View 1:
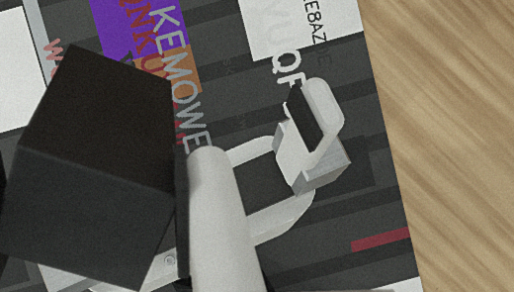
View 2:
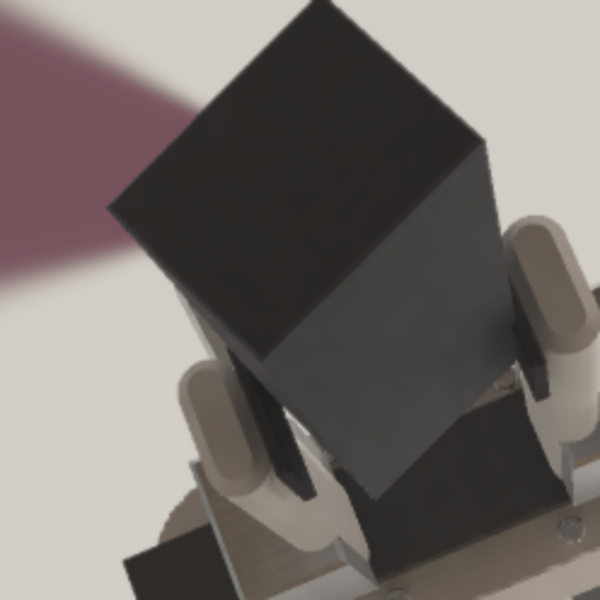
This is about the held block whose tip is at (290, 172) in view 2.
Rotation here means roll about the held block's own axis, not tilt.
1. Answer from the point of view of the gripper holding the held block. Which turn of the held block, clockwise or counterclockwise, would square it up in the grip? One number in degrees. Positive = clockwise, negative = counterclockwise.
-22

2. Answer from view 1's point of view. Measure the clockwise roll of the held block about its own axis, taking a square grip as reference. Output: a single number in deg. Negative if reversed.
22

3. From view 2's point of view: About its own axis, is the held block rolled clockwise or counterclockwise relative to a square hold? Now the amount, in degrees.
Counterclockwise, 22°

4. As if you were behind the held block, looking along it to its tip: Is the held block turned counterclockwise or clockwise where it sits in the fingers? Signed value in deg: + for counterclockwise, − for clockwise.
-22
